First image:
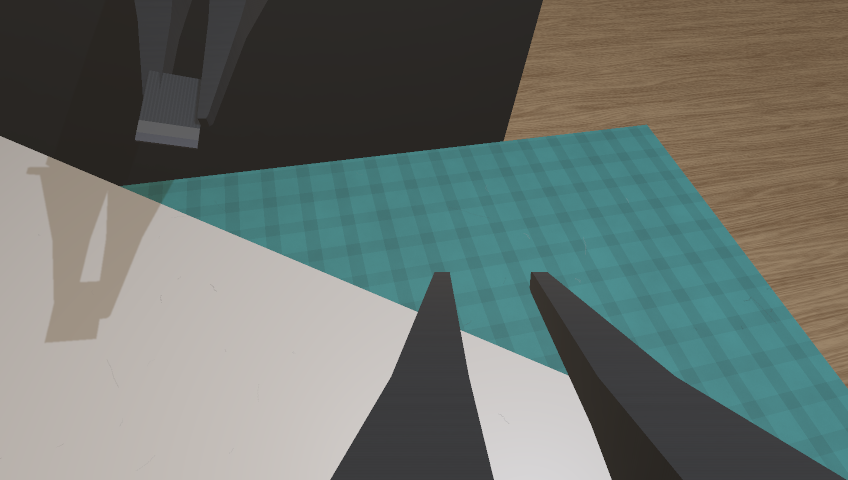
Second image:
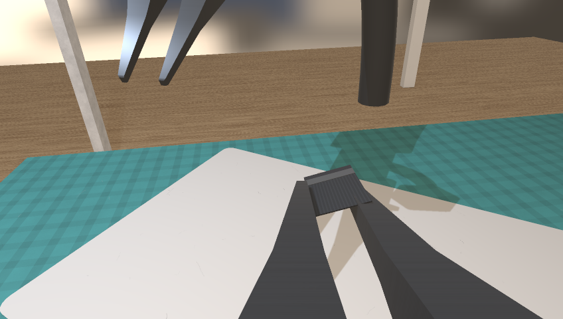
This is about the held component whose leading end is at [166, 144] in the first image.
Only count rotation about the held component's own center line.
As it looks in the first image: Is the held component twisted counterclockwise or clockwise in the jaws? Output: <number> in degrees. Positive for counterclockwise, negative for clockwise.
-17
